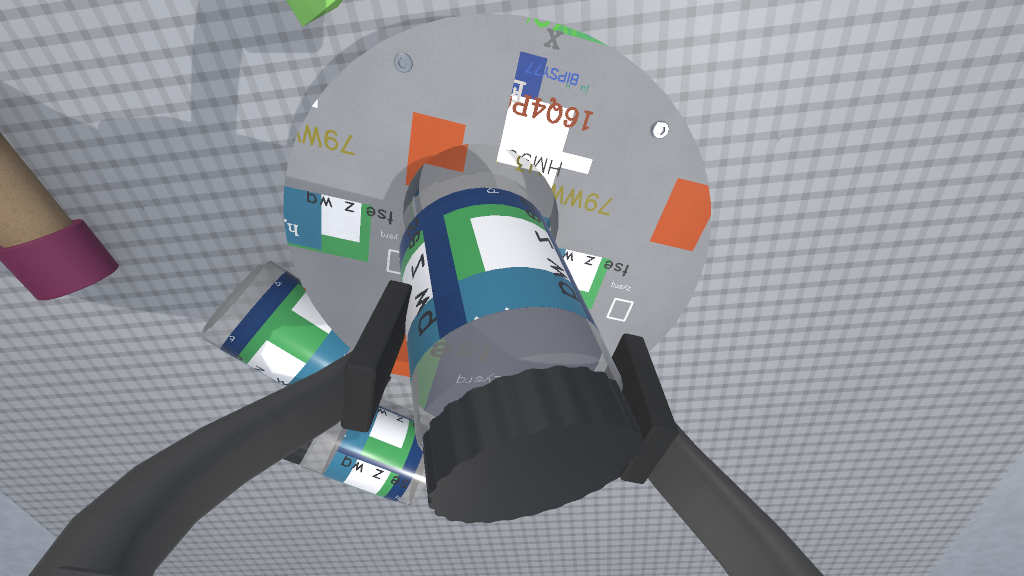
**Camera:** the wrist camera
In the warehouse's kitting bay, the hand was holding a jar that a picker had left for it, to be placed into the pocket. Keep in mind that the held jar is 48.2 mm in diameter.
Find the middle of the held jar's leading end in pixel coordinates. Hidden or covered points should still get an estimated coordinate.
[470, 232]

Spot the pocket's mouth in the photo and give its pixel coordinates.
[480, 223]

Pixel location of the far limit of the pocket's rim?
[465, 286]

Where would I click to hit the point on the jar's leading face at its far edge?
[456, 280]

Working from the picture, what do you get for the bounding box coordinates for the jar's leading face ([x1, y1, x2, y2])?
[403, 174, 533, 280]

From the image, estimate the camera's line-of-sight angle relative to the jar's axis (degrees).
39°

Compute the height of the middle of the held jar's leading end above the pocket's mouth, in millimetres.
16.4 mm

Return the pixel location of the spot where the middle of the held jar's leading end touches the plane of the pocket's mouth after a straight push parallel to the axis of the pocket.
[475, 214]

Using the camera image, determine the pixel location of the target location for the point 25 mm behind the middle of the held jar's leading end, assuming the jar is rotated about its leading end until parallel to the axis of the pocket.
[461, 268]

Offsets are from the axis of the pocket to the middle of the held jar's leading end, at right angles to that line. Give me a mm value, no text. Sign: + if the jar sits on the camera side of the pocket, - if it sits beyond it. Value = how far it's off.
3.0

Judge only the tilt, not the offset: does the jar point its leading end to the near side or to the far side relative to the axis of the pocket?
near side

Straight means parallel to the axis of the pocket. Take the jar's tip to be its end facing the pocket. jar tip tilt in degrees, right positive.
-18

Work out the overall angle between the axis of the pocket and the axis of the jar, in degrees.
21°
